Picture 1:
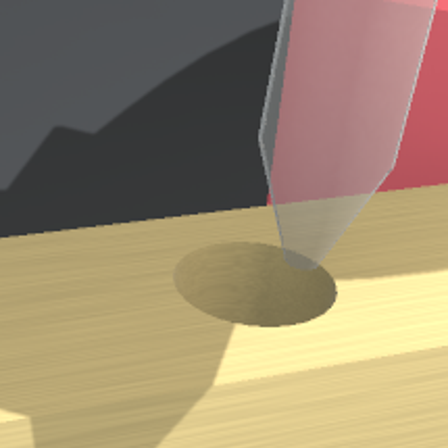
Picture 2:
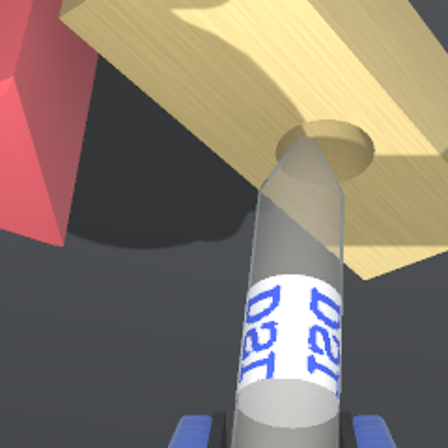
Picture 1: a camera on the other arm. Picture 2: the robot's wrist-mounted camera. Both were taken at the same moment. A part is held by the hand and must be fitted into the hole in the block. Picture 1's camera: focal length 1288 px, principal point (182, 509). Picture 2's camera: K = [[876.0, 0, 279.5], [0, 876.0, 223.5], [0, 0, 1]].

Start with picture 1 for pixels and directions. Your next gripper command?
Swing the part's tail end 3° to the left and 3° toward the viewer, pivoting on its leading end. Move the part 4.6 mm to the left and 3.3 mm toward the viewer. Then guide it straight in.
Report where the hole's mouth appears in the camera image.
(255, 282)
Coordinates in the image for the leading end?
(301, 262)
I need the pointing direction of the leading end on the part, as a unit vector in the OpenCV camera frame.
[-0.15, 0.79, 0.60]
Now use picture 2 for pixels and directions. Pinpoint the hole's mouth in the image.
(325, 153)
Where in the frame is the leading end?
(304, 143)
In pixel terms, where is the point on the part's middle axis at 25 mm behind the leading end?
(297, 258)
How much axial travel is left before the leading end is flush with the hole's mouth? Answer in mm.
1.3 mm
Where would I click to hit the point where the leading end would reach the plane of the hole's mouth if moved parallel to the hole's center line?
(304, 137)
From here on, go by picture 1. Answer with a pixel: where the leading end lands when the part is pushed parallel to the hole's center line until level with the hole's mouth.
(299, 273)
